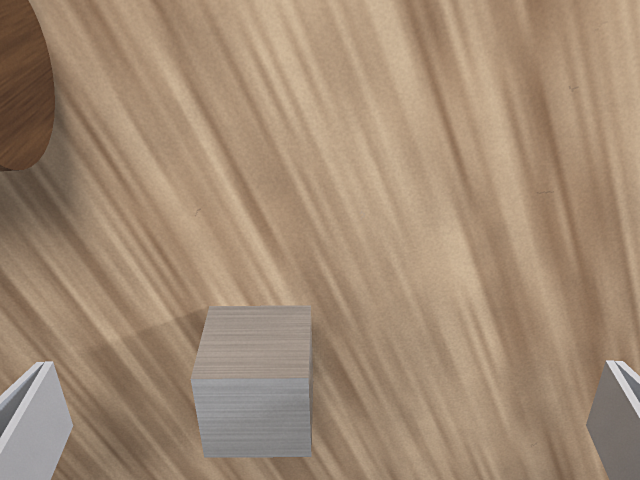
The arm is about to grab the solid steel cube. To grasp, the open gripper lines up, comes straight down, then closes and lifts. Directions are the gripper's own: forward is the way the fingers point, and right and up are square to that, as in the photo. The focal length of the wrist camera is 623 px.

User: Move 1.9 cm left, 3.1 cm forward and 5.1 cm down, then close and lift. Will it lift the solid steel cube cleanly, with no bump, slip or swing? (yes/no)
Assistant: no
